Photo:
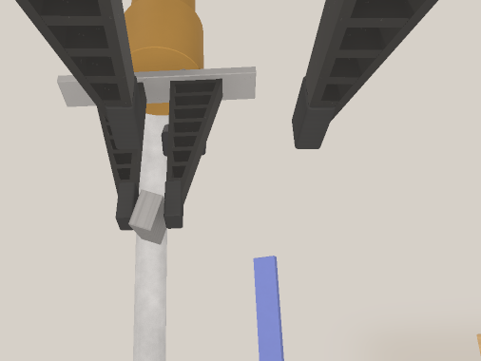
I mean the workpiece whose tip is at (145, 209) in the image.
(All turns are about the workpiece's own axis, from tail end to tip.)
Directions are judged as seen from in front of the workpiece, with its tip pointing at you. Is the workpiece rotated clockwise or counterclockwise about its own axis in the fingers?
clockwise

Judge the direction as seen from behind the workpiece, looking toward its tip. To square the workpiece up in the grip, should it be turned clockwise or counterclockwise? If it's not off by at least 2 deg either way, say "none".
clockwise

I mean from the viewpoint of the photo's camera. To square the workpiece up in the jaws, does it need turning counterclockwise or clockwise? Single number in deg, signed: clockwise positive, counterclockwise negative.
-19

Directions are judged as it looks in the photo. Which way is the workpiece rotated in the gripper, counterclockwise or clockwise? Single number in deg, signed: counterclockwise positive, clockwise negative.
-19
